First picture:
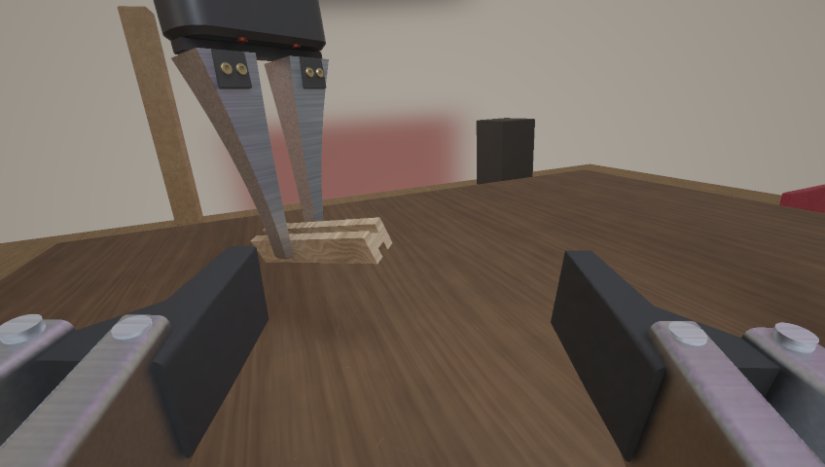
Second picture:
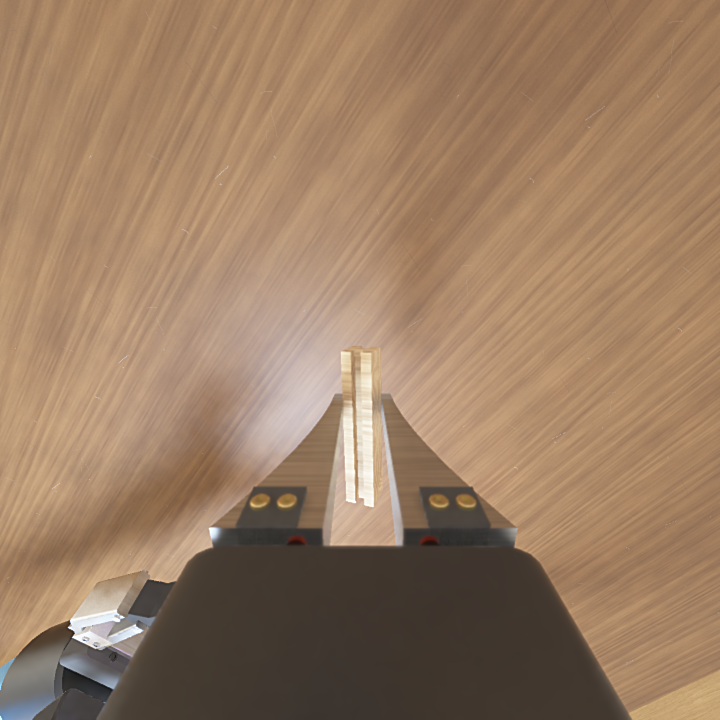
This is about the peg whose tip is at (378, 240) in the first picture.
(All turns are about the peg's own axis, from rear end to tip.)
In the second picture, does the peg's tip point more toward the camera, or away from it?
away

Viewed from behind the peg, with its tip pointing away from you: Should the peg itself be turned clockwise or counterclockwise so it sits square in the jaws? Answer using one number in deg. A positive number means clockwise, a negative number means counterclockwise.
-21
